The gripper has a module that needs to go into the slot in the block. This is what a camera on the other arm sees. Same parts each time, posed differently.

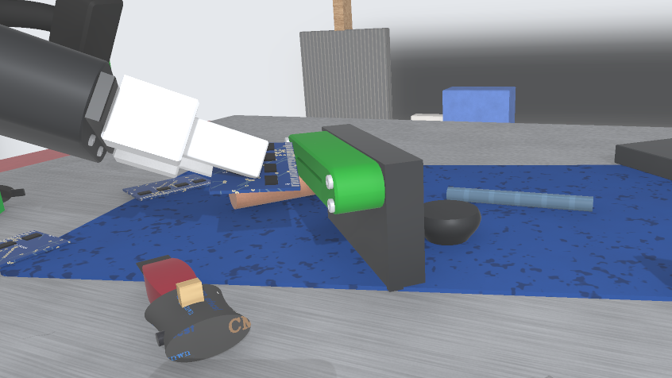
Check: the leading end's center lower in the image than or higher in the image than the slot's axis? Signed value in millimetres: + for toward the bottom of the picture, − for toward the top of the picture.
-2.3
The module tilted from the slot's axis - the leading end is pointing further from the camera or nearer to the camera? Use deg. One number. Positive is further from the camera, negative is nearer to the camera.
-7
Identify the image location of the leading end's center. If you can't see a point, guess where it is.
(296, 164)
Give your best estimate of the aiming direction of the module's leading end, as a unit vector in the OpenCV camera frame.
[0.98, -0.05, 0.21]

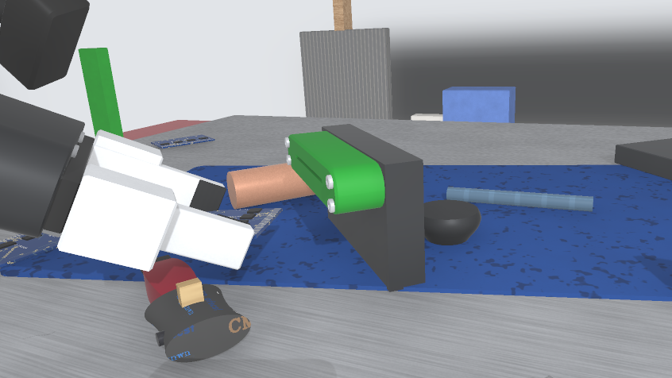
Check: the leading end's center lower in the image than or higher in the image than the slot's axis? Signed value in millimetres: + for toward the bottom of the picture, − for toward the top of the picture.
23.7
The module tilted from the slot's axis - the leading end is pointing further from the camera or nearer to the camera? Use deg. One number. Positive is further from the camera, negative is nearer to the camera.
-20
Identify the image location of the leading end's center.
(270, 221)
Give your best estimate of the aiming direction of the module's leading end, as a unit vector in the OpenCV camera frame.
[1.00, -0.03, -0.03]

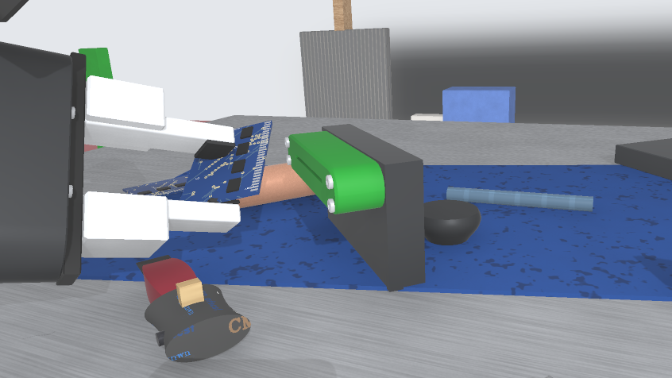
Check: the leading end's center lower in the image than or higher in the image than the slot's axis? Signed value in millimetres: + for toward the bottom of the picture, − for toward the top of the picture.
-8.8
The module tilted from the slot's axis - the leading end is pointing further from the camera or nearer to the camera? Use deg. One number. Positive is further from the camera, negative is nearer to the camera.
-25
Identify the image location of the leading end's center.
(266, 154)
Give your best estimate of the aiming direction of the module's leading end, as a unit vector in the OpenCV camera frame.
[0.97, -0.20, -0.13]

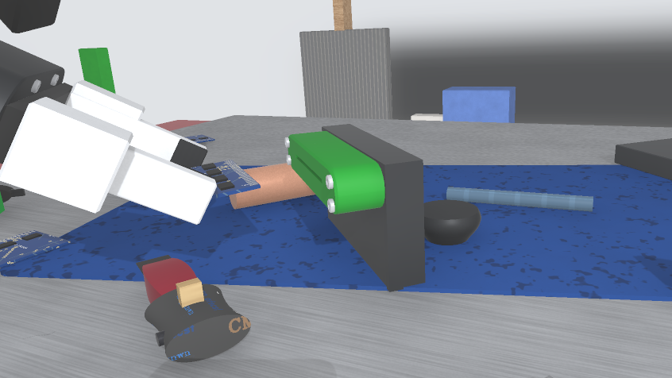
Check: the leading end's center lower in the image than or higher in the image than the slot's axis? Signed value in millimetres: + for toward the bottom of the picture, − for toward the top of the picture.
-1.2
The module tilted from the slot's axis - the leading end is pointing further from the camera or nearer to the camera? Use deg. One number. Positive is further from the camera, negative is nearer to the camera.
6
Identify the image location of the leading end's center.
(244, 172)
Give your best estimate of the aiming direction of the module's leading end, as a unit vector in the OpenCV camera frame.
[0.89, -0.22, 0.40]

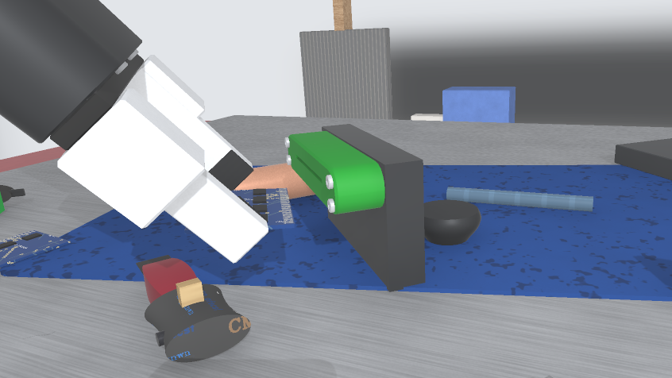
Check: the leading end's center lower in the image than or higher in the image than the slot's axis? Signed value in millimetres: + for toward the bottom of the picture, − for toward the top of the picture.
16.5
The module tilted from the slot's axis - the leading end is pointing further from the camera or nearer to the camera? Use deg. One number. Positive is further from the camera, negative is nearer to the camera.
-6
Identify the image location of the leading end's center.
(290, 205)
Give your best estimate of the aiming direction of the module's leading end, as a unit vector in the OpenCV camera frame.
[0.98, -0.05, 0.21]

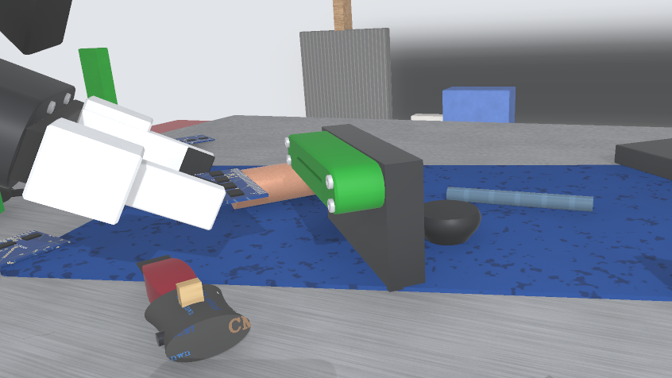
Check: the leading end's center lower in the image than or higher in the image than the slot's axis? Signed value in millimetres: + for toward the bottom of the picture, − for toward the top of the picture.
3.3
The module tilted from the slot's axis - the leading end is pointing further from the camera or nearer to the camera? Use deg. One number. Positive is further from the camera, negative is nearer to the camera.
7
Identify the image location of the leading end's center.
(252, 181)
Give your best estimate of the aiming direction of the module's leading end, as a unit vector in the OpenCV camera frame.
[0.89, -0.17, 0.43]

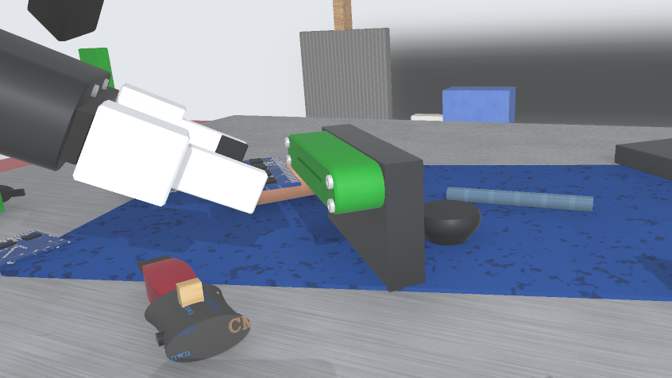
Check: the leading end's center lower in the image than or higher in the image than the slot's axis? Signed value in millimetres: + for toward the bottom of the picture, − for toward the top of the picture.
0.0
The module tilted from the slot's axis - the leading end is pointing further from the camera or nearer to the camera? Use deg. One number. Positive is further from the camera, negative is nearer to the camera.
0
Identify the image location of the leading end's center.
(289, 169)
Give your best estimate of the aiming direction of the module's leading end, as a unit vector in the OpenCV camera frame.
[0.94, -0.14, 0.31]

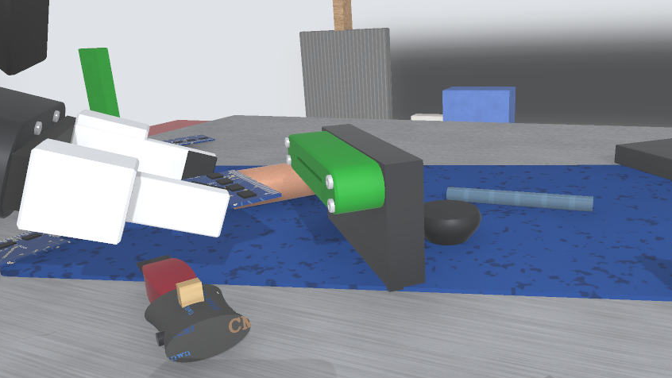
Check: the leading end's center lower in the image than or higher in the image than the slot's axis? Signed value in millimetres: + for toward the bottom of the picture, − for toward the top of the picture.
3.9
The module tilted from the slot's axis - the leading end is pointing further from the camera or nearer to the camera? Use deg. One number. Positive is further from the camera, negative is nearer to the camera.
14
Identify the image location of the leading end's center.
(256, 181)
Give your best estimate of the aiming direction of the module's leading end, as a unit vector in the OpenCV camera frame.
[0.82, -0.21, 0.53]
